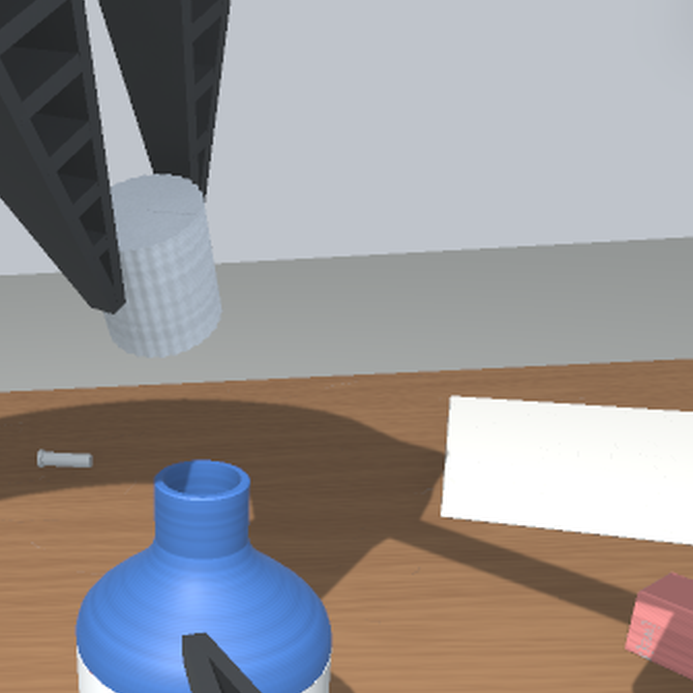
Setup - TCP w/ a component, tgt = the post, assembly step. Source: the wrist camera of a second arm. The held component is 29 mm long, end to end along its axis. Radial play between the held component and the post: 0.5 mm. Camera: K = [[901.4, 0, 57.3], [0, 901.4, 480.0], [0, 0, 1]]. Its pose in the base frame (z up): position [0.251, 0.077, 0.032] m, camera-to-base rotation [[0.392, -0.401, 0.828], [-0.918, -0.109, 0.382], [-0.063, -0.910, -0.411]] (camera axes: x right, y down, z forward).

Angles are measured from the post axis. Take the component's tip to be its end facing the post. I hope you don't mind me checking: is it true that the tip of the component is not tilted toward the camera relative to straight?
Yes
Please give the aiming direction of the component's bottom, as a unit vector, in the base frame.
[0.46, -0.03, -0.89]
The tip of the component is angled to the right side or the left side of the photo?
It is angled to the right side.
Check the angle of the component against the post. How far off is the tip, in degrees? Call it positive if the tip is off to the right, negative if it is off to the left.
+9°
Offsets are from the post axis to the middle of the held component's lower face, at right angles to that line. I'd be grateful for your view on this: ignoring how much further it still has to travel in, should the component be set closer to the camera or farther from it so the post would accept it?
closer
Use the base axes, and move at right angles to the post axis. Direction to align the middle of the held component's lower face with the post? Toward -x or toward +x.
-x
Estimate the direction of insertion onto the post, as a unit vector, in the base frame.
[0.00, 0.00, -1.00]
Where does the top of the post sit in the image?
(201, 478)
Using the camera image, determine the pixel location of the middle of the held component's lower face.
(164, 318)
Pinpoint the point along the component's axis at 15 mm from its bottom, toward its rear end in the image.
(152, 266)
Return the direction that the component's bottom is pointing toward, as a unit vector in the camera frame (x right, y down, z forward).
[0.26, 0.63, 0.73]
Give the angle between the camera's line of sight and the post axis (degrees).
66
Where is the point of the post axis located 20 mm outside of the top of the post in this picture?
(201, 394)
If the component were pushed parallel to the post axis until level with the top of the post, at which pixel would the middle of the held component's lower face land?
(166, 449)
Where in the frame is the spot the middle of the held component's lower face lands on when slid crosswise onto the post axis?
(202, 338)
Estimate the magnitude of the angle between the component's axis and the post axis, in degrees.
27
